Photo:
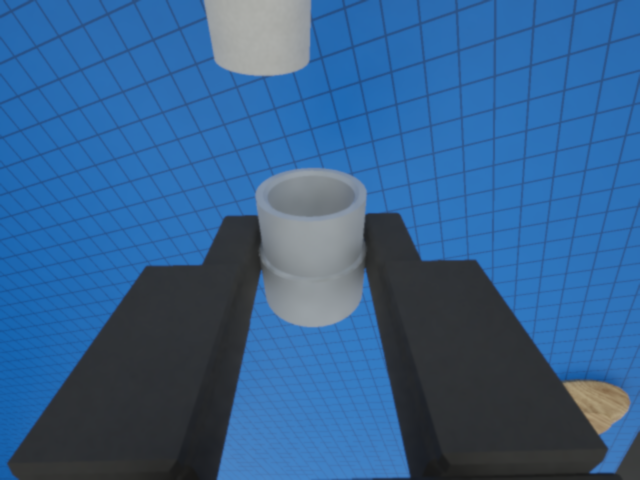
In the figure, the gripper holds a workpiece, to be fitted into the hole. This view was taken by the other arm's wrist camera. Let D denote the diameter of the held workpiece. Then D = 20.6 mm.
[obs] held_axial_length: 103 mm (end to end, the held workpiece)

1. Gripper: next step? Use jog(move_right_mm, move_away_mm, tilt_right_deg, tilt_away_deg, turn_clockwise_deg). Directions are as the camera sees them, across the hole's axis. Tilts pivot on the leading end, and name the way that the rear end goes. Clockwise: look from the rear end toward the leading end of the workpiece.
jog(9.6, -3.4, -3, 12, 0)
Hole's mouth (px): [311, 190]
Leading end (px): [262, 57]
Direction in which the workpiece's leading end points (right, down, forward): [-0.06, 0.67, 0.74]
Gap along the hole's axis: 32 mm
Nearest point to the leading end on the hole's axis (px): [307, 58]
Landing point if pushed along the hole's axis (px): [276, 187]
